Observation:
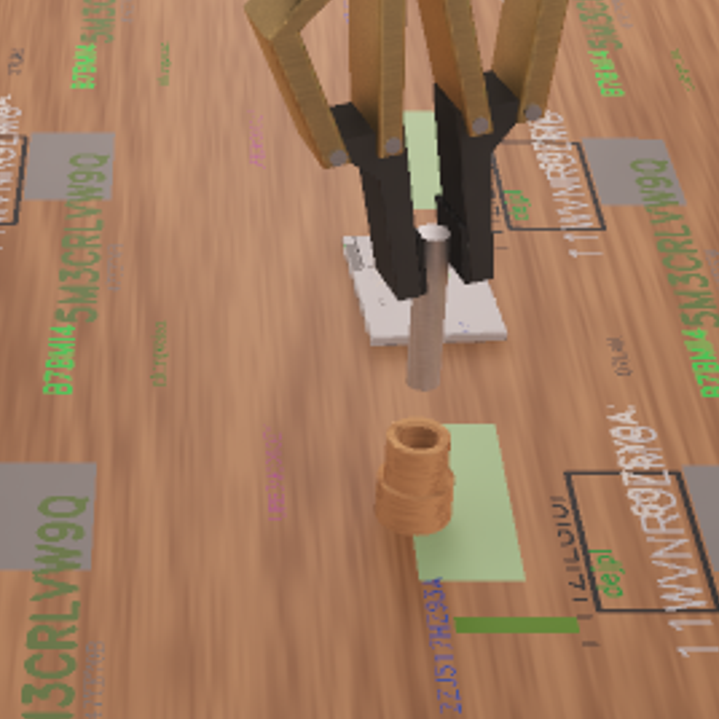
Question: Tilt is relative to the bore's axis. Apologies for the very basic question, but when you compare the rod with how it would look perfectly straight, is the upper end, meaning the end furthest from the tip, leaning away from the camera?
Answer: Yes
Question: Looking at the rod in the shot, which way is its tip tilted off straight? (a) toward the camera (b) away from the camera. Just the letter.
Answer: a
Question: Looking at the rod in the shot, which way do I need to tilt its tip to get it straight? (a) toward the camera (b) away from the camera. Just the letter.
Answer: b
